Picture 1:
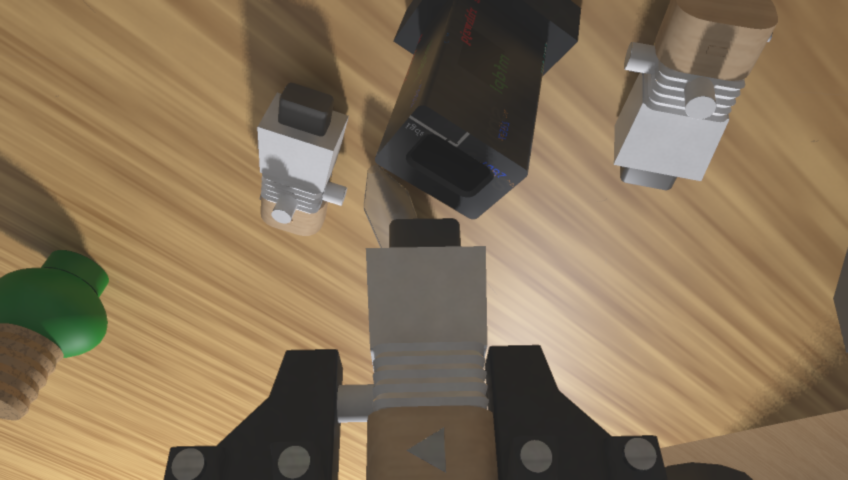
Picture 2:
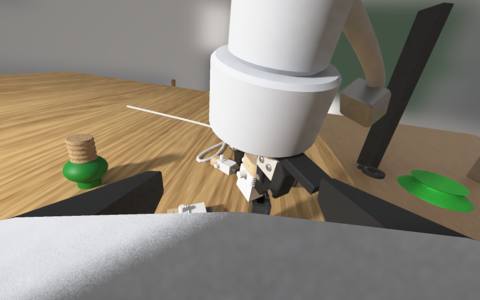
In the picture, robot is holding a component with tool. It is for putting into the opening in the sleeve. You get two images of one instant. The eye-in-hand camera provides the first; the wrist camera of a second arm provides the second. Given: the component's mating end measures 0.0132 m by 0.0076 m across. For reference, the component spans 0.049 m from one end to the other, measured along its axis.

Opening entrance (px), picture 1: (449, 167)
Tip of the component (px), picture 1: (424, 229)
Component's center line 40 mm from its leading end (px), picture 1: (430, 442)
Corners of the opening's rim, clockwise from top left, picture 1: (429, 134), (493, 174), (467, 196), (406, 159)
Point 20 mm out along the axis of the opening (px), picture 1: (427, 252)
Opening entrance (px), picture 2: (260, 198)
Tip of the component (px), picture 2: (248, 195)
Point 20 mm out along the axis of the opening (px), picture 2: (264, 180)
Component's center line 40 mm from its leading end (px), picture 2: (255, 164)
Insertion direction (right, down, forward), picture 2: [-0.12, 0.90, 0.42]
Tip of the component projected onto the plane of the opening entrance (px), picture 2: (247, 199)
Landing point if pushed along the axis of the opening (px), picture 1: (428, 212)
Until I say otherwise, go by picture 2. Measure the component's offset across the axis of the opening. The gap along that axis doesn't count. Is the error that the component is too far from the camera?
No
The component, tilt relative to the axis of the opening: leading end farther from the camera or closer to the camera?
Farther
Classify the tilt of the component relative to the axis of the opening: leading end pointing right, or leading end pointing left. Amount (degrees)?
Left, 3°
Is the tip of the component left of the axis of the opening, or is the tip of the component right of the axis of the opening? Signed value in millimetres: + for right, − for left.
-12.0
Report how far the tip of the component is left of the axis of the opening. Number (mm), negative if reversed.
+12.0
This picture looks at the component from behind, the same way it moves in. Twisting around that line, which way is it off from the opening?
Counterclockwise.
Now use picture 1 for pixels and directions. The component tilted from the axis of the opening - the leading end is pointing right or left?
Left
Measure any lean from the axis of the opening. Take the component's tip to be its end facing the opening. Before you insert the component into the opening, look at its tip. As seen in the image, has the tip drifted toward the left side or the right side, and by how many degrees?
The left side, 14 degrees
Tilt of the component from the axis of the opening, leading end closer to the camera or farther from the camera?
Closer
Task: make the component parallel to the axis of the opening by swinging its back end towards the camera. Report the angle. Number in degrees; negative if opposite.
+6
